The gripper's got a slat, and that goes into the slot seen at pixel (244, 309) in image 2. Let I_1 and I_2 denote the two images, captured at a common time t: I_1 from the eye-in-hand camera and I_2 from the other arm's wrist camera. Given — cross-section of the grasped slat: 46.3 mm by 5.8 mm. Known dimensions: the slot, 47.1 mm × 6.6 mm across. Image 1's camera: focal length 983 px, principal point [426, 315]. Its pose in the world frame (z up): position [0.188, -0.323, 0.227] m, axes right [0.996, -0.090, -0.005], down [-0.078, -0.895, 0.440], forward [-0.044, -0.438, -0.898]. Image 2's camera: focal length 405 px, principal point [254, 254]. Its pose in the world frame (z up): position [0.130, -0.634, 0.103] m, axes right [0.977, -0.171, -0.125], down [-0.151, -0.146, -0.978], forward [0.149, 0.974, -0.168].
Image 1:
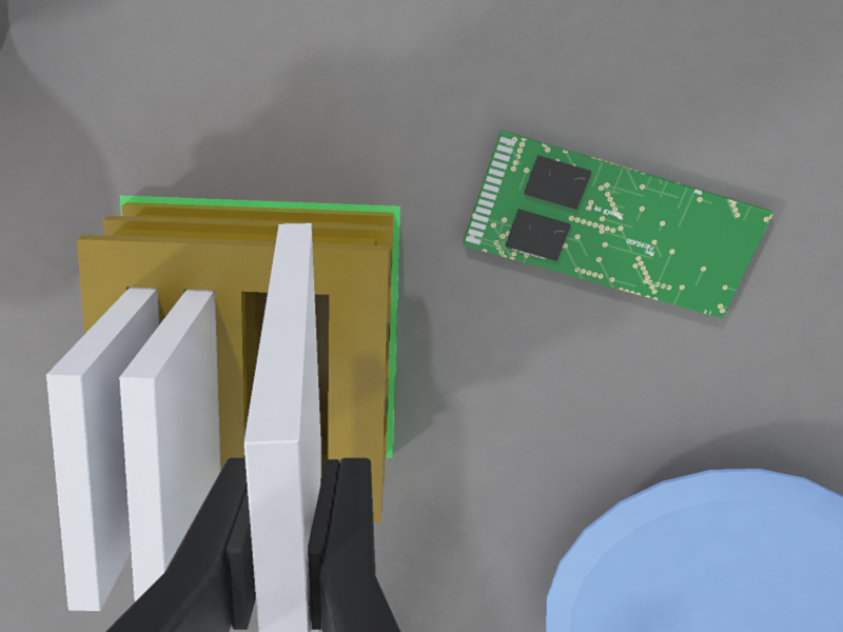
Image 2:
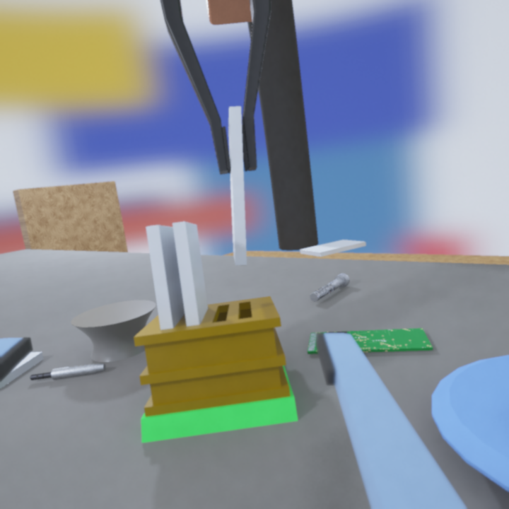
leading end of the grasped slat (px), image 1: [301, 340]
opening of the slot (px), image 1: [313, 395]
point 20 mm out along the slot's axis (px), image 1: [302, 435]
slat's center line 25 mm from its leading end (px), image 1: [297, 400]
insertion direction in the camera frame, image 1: [0.00, -0.33, 0.95]
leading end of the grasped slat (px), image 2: [239, 260]
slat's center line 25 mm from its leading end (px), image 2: [237, 216]
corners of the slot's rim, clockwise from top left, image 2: [239, 302], [250, 301], [252, 317], [238, 319]
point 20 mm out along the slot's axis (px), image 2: [239, 271]
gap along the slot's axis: 24.3 mm
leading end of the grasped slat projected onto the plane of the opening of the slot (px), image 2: [245, 302]
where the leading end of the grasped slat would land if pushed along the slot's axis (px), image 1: [314, 300]

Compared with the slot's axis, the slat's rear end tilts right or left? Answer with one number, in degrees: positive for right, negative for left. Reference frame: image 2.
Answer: 5

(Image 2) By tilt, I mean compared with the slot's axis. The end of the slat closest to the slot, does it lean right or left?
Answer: It leans left.

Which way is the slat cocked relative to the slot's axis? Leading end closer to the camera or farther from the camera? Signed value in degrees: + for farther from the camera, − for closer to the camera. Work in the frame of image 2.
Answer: 3

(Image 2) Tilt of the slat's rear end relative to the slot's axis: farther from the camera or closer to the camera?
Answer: closer

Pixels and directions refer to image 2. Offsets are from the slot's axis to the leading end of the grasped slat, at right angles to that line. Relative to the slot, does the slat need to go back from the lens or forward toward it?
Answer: Forward toward the lens, 22.0 mm.

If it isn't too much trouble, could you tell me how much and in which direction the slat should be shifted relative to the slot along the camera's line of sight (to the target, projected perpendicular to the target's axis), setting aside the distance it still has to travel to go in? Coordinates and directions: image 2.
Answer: 22.0 mm toward the camera

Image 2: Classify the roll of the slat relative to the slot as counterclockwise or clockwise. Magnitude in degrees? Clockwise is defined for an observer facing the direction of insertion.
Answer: 2 deg counterclockwise
